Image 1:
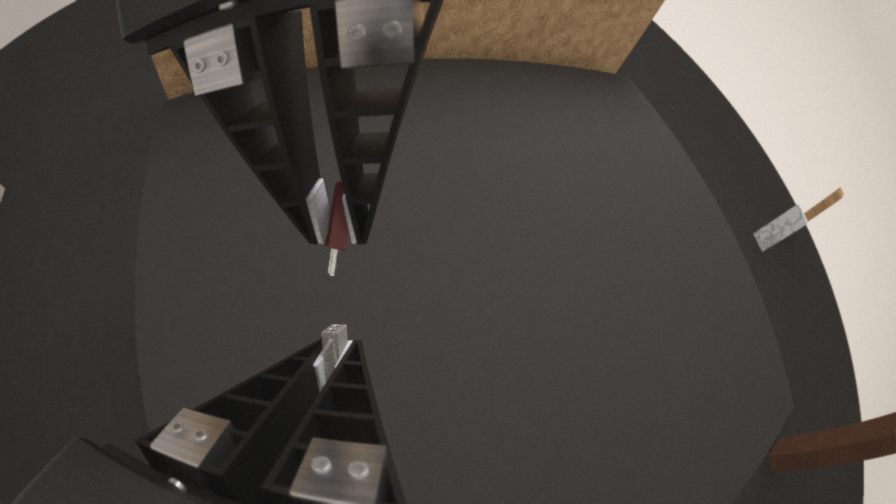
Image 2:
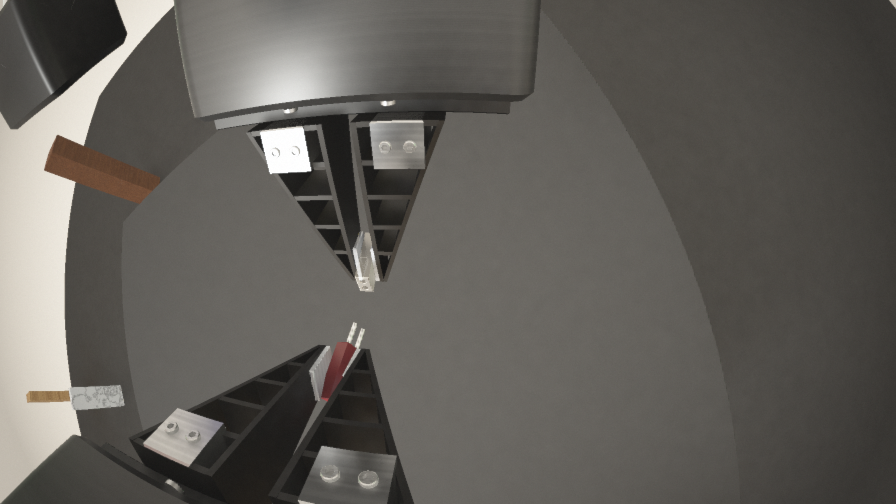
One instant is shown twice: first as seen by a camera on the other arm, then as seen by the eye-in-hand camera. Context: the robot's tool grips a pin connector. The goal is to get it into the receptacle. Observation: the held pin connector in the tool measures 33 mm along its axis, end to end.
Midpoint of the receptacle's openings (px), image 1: (334, 327)
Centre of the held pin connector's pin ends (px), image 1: (331, 274)
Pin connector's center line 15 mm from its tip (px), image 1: (337, 232)
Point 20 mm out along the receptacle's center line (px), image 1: (332, 273)
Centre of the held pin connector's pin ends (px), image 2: (359, 326)
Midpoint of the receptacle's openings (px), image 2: (364, 284)
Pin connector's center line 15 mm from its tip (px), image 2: (347, 360)
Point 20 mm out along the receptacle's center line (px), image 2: (356, 326)
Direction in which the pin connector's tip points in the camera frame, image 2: [0.20, -0.78, 0.60]
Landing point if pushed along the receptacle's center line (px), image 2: (366, 286)
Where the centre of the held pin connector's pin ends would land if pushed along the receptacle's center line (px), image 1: (333, 326)
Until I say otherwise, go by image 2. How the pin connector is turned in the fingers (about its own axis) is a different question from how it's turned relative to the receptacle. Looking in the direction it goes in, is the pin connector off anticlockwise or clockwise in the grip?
anticlockwise
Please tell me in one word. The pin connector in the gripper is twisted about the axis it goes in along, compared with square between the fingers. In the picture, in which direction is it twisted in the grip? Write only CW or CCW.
CCW
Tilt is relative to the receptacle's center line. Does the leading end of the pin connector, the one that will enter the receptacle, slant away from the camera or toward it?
toward
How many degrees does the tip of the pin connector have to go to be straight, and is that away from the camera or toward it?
4°, away from the camera
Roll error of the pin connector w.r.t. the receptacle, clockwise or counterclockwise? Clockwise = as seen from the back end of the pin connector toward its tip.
Counterclockwise
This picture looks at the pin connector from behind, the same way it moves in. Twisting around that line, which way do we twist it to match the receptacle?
Clockwise.
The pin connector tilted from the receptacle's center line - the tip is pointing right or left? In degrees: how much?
9° right
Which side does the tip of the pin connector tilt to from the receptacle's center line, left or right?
Right
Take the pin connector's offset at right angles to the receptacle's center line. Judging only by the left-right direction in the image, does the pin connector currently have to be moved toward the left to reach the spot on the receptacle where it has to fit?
Yes
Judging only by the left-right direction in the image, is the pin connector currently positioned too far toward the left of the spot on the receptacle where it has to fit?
No
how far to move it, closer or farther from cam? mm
closer, 0.9 mm
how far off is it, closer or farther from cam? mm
farther, 0.9 mm
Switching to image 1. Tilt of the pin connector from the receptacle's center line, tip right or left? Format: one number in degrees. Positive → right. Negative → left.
-9
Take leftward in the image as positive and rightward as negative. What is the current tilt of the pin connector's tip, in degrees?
9°
